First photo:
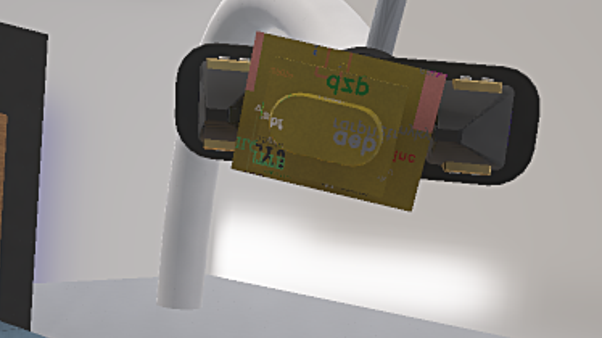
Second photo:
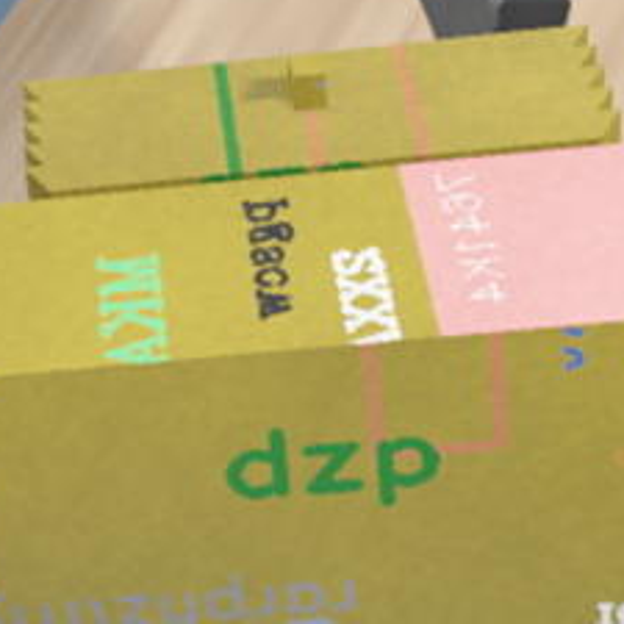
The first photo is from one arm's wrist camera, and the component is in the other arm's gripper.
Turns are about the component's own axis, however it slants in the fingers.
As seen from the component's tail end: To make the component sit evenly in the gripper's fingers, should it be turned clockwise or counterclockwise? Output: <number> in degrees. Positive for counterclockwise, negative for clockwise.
-8

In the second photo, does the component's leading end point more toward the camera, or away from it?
away
